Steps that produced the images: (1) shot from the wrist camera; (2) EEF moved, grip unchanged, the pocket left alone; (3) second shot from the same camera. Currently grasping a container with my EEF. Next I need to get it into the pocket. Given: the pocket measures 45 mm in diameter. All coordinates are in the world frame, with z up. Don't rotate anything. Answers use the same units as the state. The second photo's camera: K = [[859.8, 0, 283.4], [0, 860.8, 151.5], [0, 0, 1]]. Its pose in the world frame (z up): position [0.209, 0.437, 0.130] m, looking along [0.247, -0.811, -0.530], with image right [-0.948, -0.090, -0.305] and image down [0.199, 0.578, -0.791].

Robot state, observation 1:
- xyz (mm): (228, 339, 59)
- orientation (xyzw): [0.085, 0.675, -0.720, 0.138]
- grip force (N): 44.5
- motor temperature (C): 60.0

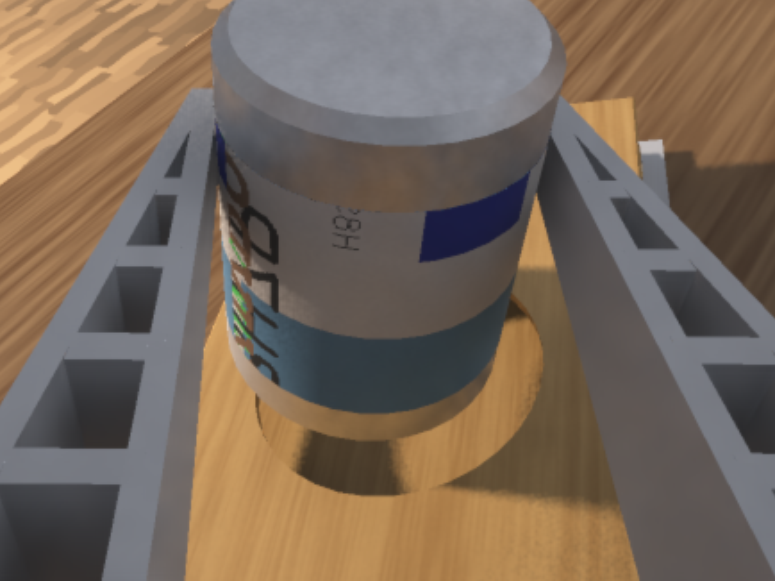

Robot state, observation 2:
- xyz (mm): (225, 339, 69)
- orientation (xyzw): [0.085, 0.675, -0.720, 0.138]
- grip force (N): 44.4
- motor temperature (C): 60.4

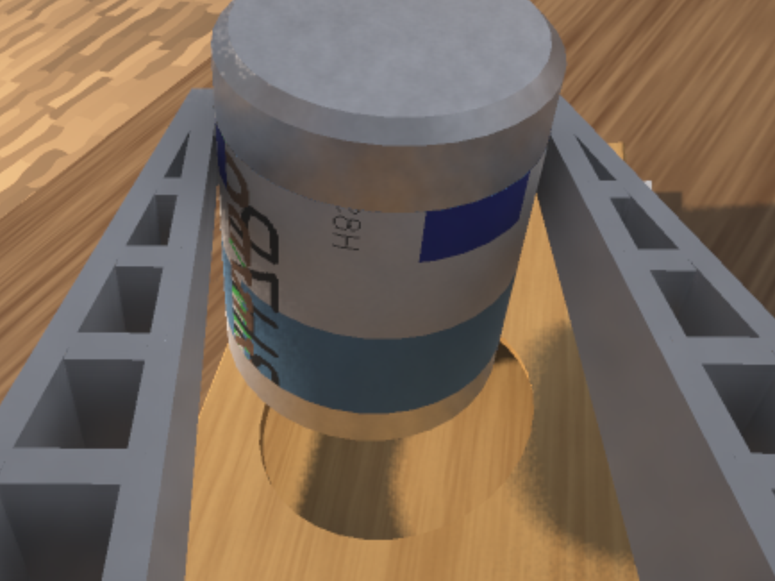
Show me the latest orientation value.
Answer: [0.085, 0.675, -0.720, 0.138]

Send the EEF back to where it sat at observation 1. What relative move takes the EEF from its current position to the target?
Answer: (3, 0, -10)
